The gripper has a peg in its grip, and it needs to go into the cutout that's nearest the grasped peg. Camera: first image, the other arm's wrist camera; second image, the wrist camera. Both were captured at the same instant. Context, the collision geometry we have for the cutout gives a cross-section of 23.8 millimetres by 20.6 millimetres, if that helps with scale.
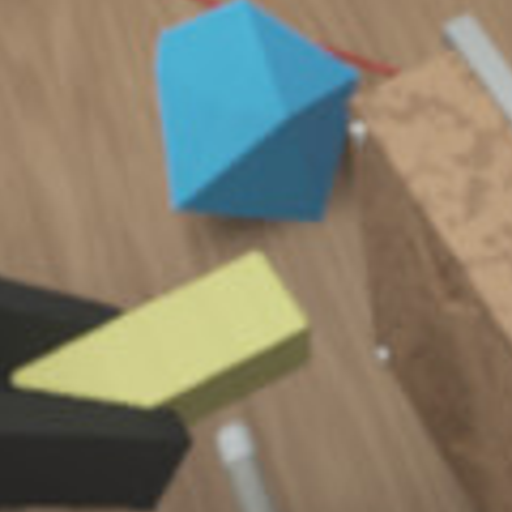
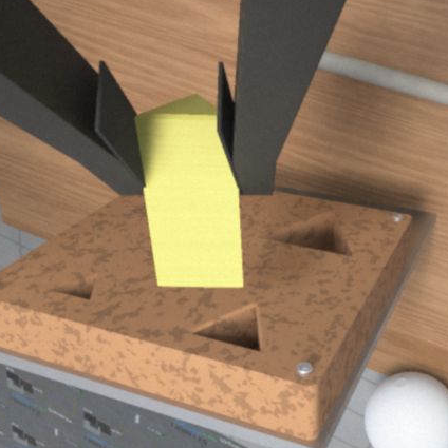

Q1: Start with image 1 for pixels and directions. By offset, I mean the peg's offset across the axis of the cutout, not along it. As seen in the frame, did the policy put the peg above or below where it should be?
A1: Above
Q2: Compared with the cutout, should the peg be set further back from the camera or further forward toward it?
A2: Further back
